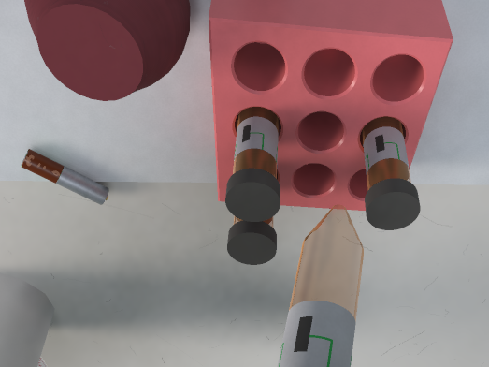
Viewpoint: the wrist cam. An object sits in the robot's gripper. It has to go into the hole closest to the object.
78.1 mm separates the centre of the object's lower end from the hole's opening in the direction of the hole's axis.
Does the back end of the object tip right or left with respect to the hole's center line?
left

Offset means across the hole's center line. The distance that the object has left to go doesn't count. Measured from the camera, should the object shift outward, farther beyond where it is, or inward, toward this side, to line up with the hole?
Outward

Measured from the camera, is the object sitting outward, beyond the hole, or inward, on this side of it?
Inward

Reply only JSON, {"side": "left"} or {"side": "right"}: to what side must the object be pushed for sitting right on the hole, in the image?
{"side": "left"}
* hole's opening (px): (329, 74)
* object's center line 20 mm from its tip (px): (330, 262)
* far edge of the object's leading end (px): (339, 215)
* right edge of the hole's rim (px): (355, 72)
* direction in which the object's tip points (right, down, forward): [0.16, -0.83, 0.54]
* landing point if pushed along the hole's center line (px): (330, 60)
